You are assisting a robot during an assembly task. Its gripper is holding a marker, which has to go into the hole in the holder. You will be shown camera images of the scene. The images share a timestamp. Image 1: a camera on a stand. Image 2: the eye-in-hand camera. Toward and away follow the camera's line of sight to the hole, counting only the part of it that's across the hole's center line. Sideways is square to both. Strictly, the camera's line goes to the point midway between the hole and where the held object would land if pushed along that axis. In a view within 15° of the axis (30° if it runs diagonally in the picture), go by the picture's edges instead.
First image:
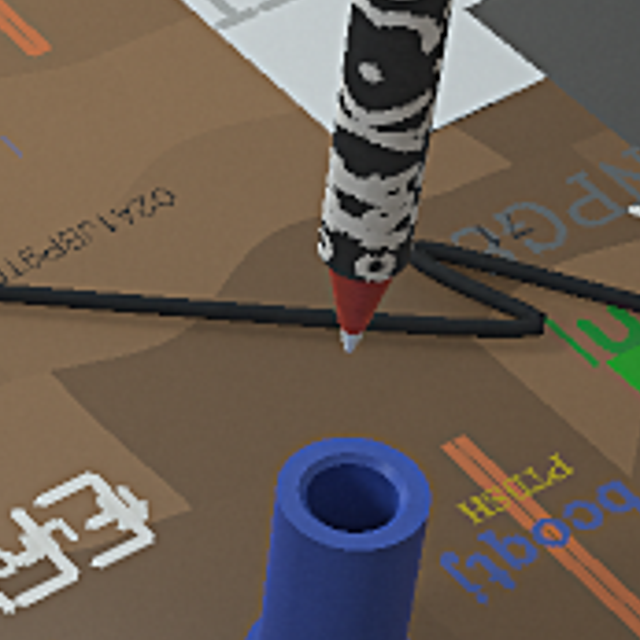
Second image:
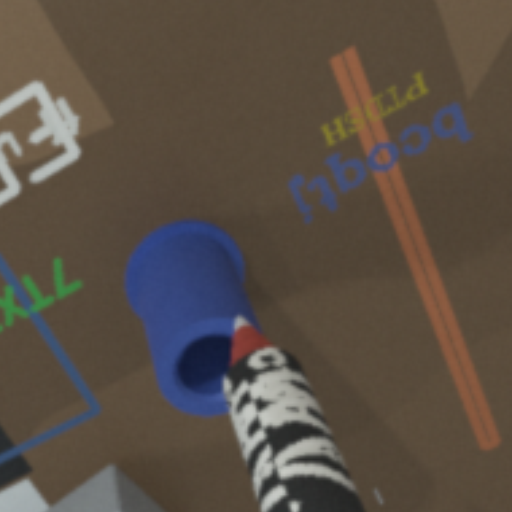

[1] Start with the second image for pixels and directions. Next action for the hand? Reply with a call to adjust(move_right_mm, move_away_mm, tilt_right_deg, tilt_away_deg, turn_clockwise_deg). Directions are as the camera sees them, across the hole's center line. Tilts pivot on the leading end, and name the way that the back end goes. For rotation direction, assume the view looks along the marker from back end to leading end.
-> adjust(-6.6, 14.1, 0, -1, 0)
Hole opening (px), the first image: (353,492)
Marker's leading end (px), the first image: (349,349)
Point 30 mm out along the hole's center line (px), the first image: (377,330)
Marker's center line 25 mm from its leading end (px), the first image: (370,212)
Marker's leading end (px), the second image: (239,319)
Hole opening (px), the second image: (213,368)
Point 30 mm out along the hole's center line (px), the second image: (246,468)
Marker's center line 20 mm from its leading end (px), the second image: (265,388)
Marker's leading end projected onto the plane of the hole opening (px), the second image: (227,288)
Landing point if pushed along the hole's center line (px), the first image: (341,407)
